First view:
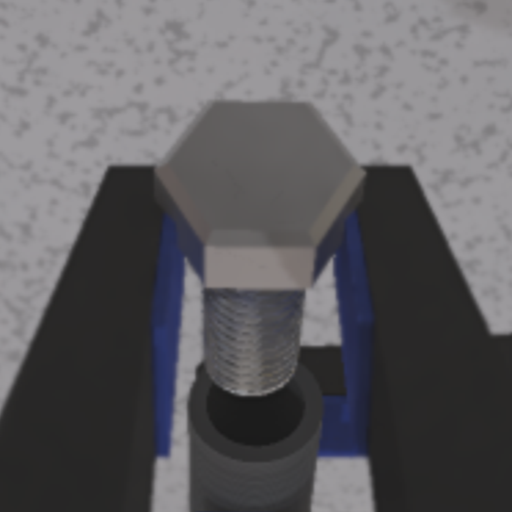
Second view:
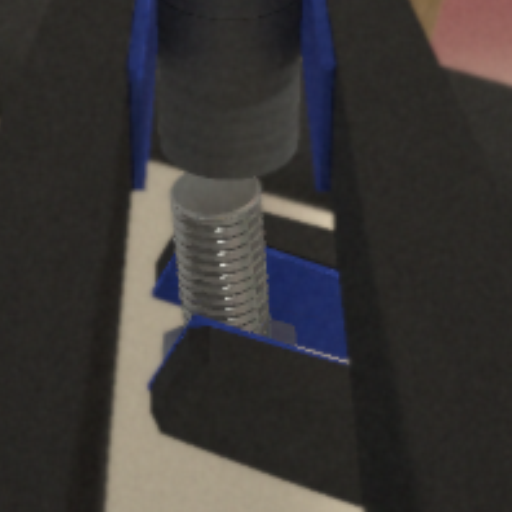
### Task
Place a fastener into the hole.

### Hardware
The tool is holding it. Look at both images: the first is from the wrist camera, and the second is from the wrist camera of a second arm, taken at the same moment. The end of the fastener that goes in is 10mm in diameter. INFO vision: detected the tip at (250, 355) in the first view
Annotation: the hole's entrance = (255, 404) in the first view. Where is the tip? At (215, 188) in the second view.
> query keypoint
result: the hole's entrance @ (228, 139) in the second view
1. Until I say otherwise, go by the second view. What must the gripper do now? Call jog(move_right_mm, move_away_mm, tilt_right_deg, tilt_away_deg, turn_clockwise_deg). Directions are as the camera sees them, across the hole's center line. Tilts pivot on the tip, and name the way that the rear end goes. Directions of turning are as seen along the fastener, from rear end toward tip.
jog(1.4, -0.7, -4, 0, 0)
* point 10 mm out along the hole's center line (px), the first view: (258, 350)
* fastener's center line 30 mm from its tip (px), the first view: (259, 176)
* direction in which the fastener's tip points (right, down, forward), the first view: [-0.02, 0.68, 0.74]
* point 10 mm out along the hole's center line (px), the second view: (228, 215)
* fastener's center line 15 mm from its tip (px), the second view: (224, 294)
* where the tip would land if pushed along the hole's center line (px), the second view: (214, 135)
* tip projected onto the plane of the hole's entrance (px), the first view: (248, 392)
